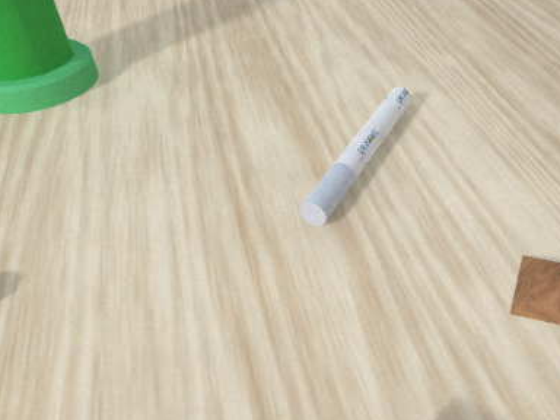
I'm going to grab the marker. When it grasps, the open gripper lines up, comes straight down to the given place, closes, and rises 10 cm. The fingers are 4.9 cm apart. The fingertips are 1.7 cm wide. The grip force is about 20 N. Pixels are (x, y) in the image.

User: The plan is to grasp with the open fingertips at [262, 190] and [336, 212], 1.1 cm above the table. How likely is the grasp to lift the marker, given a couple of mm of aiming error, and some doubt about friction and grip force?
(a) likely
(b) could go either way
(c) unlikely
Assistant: b
